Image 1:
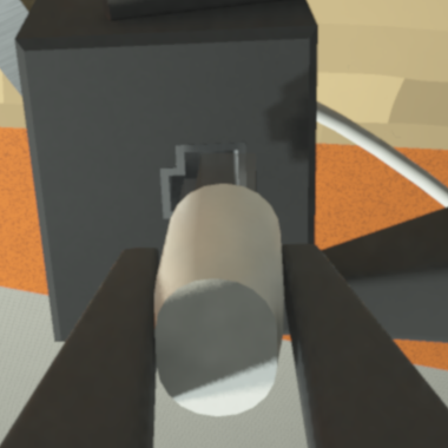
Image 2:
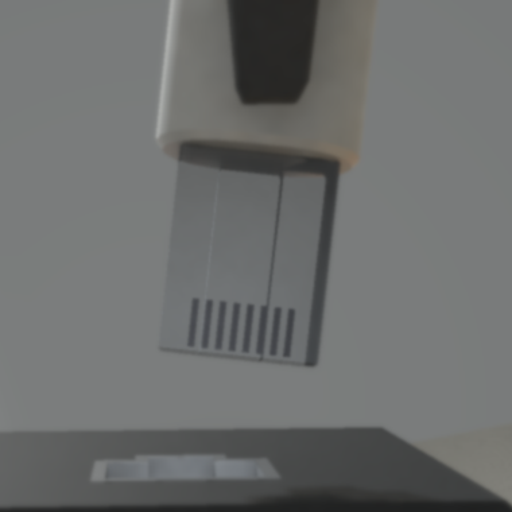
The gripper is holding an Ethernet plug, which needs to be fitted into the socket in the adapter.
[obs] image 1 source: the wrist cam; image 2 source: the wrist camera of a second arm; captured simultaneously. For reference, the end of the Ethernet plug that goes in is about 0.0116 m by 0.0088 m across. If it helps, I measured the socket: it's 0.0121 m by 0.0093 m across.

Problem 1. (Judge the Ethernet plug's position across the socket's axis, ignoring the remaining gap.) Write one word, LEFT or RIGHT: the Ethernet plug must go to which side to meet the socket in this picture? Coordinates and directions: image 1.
LEFT

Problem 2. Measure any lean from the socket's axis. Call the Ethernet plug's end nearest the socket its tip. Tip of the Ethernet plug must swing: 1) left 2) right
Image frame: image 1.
1

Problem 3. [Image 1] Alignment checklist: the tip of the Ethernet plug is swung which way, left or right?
right

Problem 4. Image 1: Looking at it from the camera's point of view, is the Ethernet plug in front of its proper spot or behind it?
front

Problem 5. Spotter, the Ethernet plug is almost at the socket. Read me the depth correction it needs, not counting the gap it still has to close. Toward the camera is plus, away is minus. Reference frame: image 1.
-4 mm

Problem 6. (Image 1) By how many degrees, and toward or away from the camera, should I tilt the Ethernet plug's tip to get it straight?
6.9 degrees, toward the camera.
